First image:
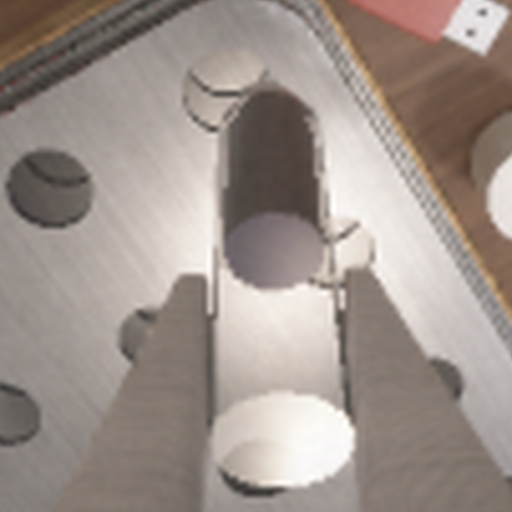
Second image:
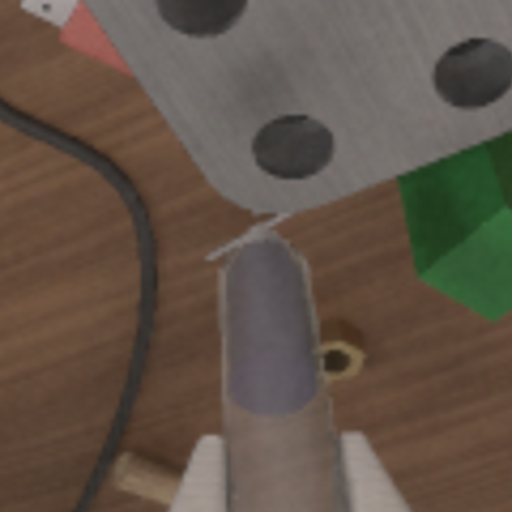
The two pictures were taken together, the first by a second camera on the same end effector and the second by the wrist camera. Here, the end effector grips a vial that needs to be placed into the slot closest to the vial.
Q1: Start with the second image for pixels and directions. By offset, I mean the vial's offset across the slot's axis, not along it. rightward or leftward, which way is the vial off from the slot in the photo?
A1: leftward
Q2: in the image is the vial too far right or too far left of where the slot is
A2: too far left
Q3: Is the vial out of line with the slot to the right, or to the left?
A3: left
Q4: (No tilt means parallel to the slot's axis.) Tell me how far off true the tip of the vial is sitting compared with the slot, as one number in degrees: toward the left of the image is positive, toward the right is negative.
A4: 2°
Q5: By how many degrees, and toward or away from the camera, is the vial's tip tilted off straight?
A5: 10 degrees, away from the camera.
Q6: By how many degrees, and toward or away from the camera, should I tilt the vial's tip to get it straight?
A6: 10 degrees, toward the camera.
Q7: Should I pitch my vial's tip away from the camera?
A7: No.
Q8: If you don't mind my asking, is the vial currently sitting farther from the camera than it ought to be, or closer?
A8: farther
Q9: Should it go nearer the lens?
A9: Yes
